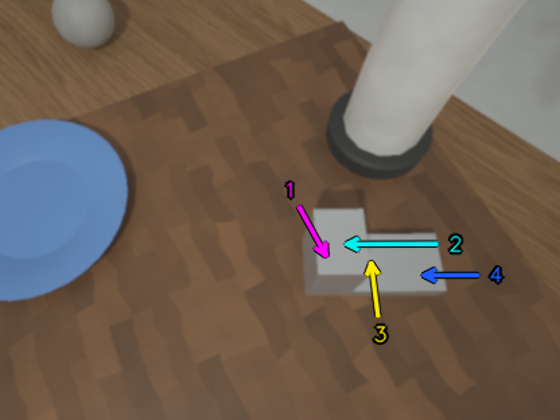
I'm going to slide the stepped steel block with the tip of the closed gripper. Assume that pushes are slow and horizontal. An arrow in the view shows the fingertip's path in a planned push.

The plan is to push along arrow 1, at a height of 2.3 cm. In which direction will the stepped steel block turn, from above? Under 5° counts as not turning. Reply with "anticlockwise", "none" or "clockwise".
anticlockwise
